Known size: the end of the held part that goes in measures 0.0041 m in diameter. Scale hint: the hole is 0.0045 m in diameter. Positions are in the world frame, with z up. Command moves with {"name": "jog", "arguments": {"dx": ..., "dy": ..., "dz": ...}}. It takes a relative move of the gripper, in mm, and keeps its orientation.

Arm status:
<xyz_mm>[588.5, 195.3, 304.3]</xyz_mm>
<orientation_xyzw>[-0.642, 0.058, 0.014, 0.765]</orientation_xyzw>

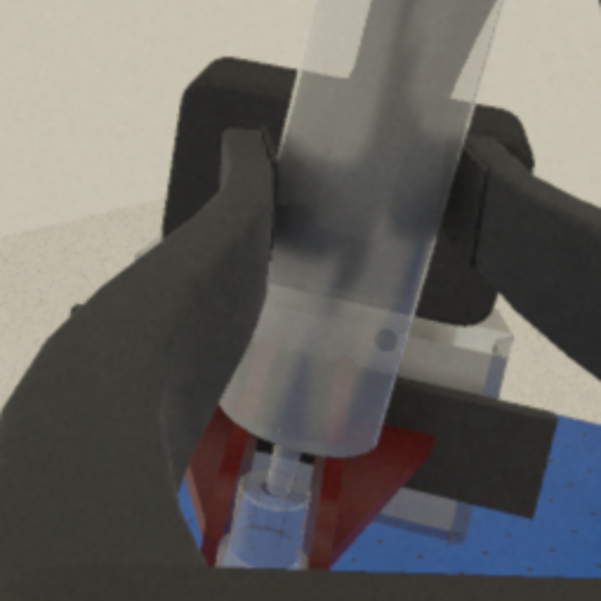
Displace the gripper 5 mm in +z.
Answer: {"name": "jog", "arguments": {"dx": 0.0, "dy": 0.0, "dz": 5.0}}
